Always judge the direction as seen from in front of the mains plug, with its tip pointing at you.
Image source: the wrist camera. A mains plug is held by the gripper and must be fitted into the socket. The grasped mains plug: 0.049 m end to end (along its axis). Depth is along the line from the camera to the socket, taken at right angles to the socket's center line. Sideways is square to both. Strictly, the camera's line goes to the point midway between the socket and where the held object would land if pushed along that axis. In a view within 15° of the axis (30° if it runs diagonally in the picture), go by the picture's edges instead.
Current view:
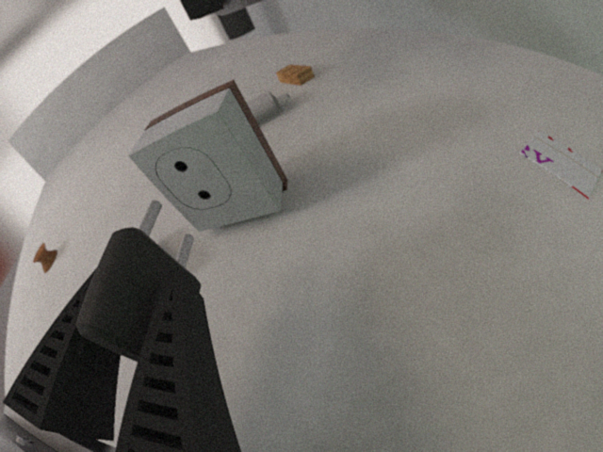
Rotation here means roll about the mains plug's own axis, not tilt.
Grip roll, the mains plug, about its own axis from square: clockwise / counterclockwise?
clockwise
